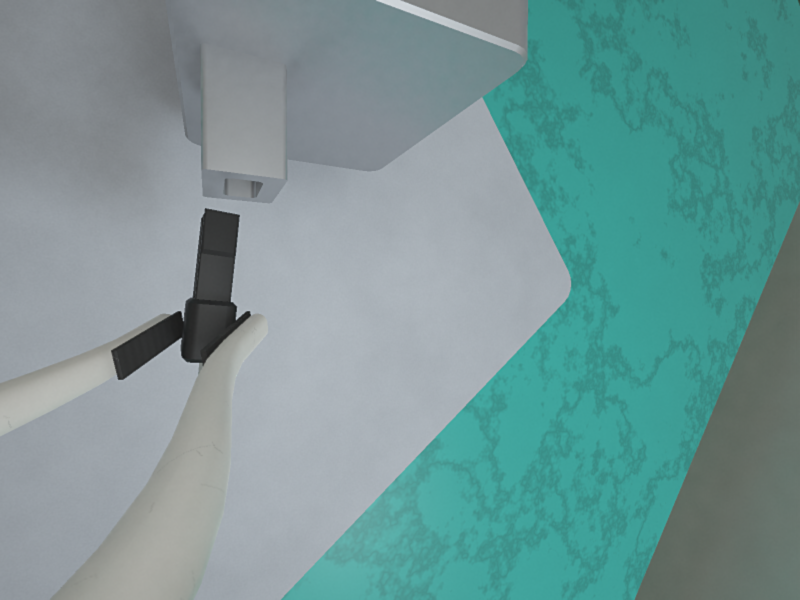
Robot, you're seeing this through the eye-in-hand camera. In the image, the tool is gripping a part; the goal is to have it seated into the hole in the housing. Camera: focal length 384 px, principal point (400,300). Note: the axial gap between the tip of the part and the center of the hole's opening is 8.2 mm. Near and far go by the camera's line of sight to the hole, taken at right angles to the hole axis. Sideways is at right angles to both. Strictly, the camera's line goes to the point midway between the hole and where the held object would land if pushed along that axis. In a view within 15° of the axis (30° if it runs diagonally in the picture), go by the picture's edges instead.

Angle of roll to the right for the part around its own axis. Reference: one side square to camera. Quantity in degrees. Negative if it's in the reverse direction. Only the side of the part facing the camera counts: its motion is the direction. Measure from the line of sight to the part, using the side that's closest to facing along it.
4
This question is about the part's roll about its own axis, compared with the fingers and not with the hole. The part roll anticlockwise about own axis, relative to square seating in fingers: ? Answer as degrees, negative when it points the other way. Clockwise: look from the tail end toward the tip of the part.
-31
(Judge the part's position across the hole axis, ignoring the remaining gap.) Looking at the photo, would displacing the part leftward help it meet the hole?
No
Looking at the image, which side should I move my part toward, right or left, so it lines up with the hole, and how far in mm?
Right, 5.4 mm
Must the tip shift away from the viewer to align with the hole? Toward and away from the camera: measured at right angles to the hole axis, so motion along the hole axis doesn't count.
yes
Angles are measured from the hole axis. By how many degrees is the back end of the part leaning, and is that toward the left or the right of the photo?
6°, toward the left.
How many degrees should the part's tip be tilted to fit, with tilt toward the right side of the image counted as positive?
-6°
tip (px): (219,216)
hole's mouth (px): (242,188)
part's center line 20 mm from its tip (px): (211,295)
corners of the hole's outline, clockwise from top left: (225,177), (264,182), (255,198), (222,194)
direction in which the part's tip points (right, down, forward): [0.09, -1.00, 0.03]
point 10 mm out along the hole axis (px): (242,226)
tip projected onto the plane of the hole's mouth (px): (219,183)
